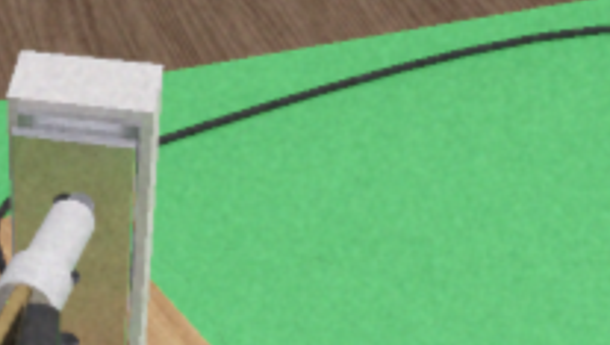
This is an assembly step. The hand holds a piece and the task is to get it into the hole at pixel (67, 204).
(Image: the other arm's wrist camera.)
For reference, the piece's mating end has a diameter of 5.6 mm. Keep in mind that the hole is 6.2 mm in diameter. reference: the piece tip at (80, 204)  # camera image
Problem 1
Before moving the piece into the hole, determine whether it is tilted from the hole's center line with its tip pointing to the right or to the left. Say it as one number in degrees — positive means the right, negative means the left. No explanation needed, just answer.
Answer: +8.9
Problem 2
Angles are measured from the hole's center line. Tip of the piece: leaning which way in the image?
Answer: Right
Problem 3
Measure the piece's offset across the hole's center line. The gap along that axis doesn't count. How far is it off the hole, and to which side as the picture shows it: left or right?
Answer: 3 mm to the right
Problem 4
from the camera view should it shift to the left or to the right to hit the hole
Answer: to the left
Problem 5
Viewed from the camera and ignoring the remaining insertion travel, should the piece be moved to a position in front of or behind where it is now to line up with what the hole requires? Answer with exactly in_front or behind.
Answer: behind
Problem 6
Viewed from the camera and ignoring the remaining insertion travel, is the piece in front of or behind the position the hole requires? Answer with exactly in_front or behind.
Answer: in_front
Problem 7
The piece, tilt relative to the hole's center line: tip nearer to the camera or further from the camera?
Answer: Further
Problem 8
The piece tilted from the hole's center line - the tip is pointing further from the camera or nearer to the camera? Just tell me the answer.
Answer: Further
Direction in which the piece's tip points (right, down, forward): [0.28, -0.50, 0.82]
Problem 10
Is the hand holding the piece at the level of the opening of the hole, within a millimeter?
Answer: No
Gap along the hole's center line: 11 mm
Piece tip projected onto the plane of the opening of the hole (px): (89, 168)
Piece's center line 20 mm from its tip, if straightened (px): (64, 274)
